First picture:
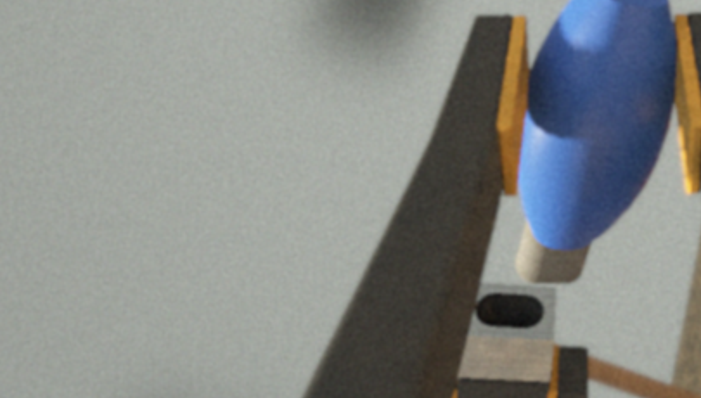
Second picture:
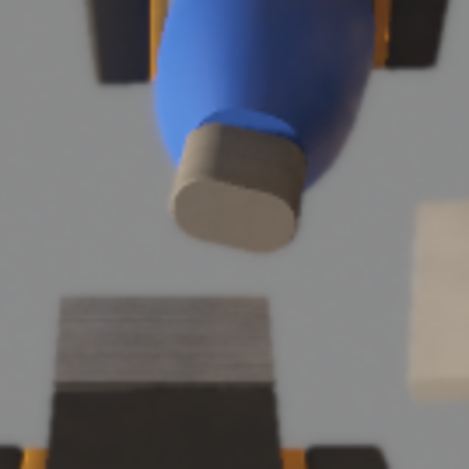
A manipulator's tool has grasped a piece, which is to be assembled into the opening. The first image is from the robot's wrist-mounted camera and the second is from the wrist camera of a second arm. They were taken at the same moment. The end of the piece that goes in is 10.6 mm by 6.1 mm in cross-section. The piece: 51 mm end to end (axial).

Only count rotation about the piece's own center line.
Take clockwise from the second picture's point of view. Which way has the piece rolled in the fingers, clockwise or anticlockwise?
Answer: clockwise
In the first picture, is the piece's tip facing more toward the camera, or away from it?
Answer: away
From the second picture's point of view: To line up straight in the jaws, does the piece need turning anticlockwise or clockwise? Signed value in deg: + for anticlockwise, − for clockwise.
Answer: 11
